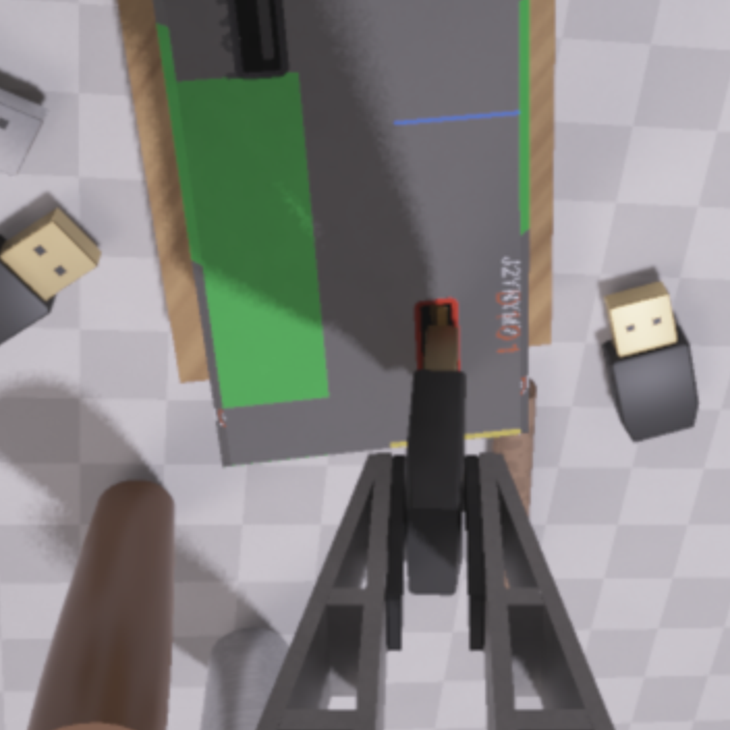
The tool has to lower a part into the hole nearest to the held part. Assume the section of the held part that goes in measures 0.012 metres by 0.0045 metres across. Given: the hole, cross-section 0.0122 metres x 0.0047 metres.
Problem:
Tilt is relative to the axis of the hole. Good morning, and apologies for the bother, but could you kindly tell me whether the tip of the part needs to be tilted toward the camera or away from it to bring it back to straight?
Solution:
Toward
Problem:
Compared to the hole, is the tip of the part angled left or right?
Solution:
Right.
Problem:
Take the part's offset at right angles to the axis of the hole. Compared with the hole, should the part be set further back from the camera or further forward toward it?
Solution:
Further forward
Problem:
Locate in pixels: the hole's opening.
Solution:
(437, 338)
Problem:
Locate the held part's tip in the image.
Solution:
(442, 359)
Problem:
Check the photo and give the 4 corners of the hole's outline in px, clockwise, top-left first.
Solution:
(419, 305), (452, 302), (454, 370), (422, 374)
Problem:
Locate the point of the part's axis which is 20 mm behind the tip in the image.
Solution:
(437, 461)
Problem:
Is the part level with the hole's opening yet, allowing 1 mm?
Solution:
Yes
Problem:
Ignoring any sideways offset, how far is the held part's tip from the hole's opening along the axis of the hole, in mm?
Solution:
1 mm
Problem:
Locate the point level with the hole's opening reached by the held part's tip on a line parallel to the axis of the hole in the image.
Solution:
(442, 356)
